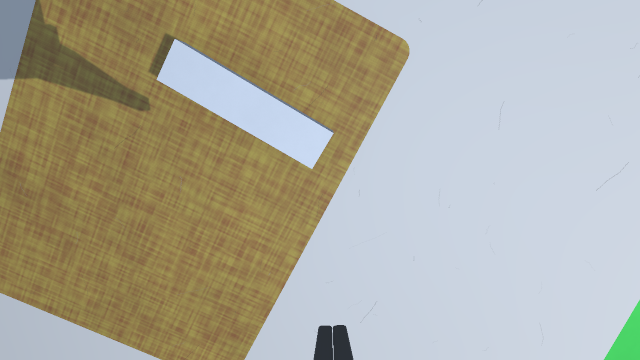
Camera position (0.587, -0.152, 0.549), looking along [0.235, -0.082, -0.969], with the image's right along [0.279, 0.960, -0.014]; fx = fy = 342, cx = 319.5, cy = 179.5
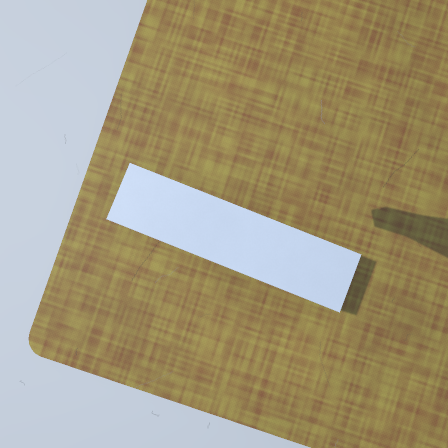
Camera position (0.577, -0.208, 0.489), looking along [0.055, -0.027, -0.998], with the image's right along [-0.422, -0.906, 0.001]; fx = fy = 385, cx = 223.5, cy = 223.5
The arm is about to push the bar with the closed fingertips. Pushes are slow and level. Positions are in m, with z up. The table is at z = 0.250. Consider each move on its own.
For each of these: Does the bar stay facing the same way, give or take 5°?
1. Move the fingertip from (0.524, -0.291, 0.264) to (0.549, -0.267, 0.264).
Yes
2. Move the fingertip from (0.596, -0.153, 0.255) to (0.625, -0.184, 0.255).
No
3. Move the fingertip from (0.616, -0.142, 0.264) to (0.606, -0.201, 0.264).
No
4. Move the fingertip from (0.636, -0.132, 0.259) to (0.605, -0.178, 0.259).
Yes
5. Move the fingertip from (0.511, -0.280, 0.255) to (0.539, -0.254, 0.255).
Yes
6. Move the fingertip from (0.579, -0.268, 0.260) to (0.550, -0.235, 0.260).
No
